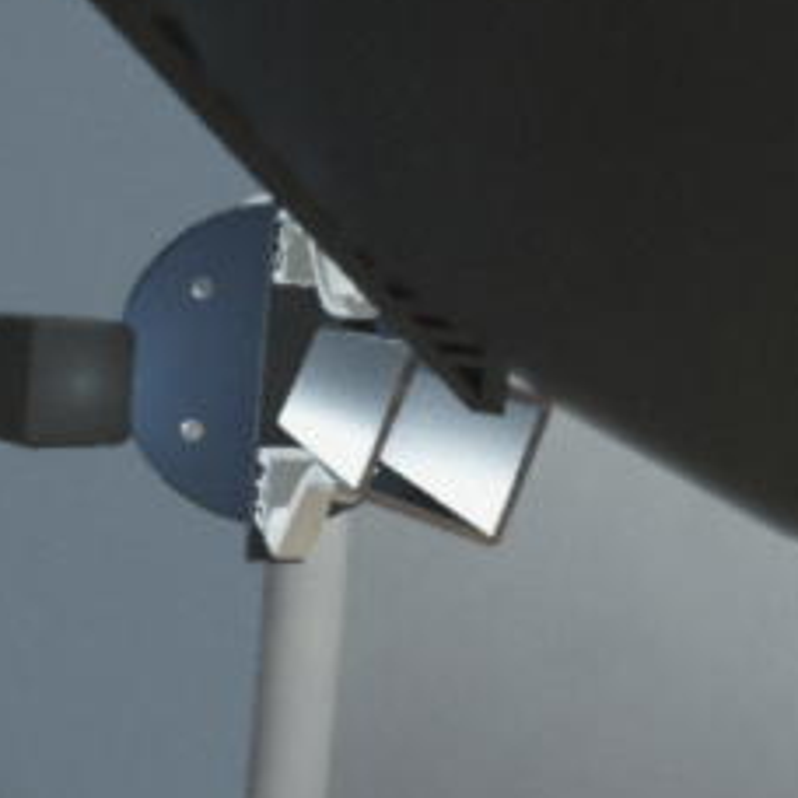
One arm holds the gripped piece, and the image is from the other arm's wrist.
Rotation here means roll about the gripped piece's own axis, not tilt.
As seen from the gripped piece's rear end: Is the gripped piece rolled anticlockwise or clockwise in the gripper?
Anticlockwise
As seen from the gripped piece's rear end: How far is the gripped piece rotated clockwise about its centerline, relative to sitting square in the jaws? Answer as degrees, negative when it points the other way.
-18
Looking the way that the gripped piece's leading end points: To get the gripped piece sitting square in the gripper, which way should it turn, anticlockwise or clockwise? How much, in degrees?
Clockwise, 18°
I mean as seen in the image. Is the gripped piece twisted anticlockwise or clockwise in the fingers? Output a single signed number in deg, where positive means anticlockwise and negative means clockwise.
-18
